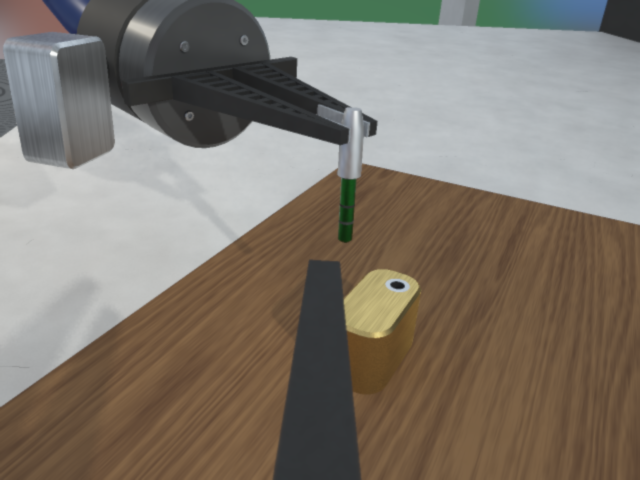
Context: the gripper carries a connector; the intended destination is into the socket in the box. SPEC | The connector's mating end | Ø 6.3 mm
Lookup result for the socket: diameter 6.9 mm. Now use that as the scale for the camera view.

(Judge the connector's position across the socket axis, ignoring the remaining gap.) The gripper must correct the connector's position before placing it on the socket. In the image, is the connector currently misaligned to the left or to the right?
To the left

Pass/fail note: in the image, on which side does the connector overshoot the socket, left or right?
Left

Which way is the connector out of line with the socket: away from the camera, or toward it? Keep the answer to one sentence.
It is out of line toward the camera.

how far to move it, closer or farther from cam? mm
farther, 4.0 mm

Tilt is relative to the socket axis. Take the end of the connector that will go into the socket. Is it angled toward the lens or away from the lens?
Toward the lens
